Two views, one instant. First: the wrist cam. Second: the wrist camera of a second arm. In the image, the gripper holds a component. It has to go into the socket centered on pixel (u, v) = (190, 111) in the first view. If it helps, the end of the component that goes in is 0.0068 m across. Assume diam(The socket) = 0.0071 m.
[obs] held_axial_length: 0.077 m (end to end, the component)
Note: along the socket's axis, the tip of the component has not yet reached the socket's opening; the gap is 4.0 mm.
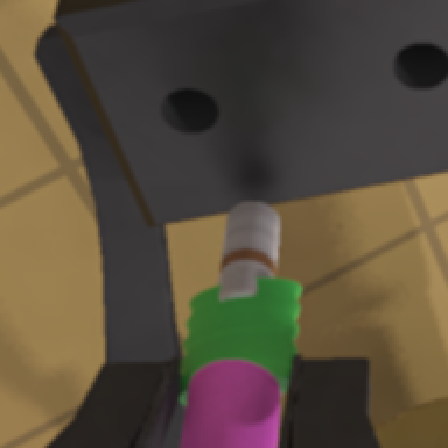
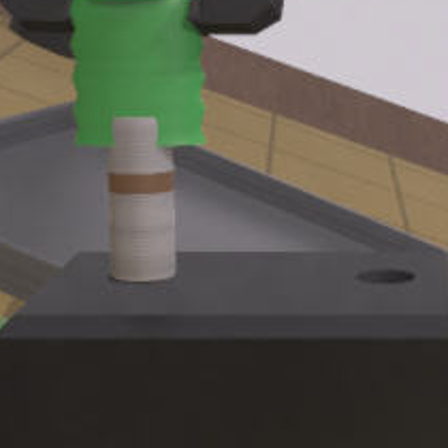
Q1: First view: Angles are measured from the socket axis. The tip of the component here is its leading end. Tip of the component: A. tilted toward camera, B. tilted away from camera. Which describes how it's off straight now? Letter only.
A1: B

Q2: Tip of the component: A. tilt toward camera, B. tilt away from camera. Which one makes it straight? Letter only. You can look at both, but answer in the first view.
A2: A

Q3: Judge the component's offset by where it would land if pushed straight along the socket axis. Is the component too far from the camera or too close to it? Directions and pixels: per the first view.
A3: Too far from the camera, by 13.4 mm.
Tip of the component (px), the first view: x=253, y=220
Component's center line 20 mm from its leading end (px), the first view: x=241, y=331
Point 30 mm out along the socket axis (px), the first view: x=164, y=281
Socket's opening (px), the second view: x=138, y=276
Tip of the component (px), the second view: x=143, y=275
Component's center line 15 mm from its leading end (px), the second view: x=139, y=135
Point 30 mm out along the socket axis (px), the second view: x=130, y=22
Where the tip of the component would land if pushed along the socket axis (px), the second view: x=144, y=311
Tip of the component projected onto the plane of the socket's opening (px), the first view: x=255, y=200

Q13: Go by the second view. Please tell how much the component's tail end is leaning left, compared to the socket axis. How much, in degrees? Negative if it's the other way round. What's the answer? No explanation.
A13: 0
